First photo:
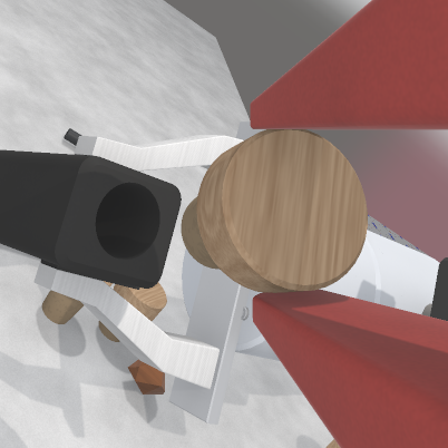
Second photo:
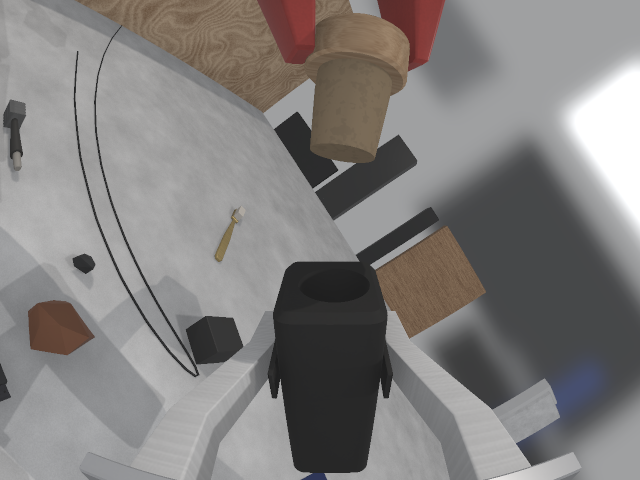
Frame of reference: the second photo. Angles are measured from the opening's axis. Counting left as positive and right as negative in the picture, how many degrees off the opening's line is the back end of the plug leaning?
-9°

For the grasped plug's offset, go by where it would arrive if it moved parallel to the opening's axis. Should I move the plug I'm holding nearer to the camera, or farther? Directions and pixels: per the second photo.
I should move it nearer.

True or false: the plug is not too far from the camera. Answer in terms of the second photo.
False

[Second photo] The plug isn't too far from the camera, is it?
Yes, it is.

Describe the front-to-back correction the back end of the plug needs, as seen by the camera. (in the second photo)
Leaning toward the camera

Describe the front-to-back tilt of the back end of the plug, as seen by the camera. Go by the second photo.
Leaning away from the camera

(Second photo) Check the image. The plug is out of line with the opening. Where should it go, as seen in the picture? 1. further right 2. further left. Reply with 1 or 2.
2

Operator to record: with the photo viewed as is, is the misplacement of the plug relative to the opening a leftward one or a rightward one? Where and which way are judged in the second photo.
Rightward

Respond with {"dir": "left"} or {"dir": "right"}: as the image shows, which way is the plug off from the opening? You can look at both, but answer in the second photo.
{"dir": "right"}
